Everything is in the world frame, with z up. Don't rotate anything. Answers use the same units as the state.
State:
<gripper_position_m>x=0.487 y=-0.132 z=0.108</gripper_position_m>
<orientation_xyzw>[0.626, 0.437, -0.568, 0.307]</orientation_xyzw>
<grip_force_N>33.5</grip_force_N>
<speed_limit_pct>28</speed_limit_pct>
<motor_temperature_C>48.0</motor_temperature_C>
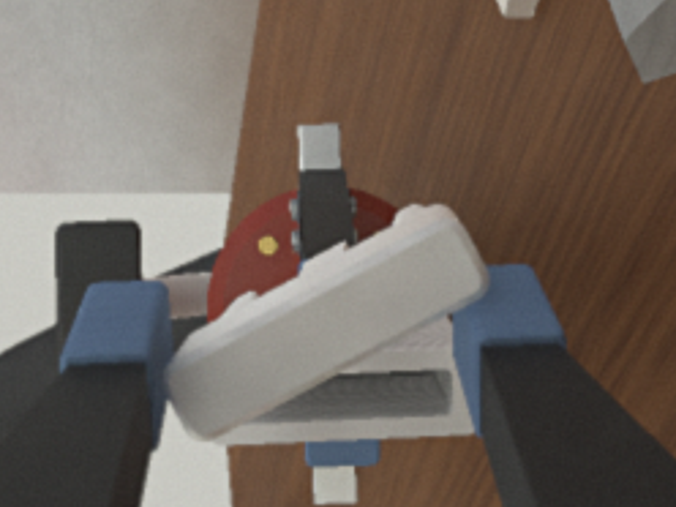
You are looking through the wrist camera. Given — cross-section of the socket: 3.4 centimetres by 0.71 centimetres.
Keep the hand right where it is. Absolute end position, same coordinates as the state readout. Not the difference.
x=0.487 y=-0.132 z=0.108
